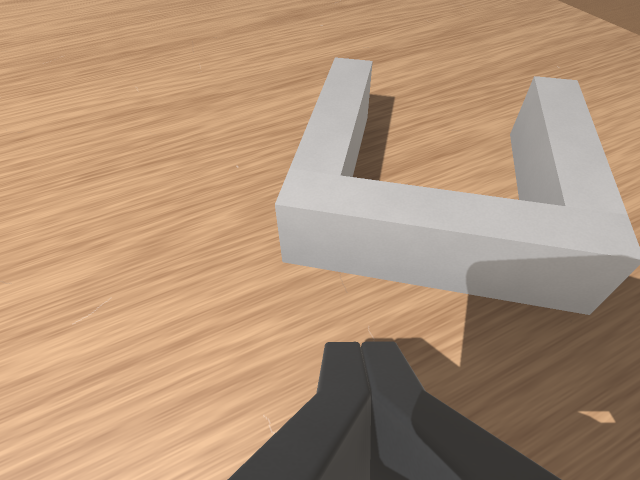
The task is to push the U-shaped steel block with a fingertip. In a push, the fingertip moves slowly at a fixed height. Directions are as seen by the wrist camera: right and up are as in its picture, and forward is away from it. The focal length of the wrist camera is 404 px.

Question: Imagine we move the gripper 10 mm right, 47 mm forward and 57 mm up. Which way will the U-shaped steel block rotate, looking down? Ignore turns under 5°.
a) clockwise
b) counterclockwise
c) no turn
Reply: a
